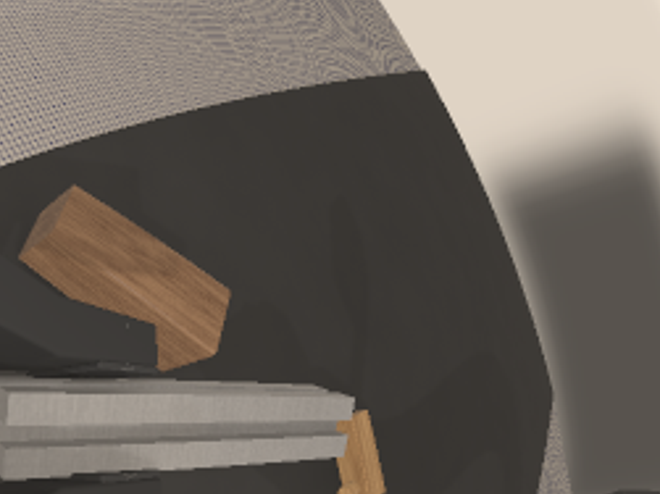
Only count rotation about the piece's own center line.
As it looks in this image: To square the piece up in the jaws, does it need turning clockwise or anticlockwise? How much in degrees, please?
17° anticlockwise
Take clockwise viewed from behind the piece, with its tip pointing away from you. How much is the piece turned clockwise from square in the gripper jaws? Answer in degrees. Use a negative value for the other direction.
17
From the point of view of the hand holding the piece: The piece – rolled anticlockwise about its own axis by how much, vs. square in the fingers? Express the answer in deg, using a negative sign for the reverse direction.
-17
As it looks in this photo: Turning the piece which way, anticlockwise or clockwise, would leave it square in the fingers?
anticlockwise
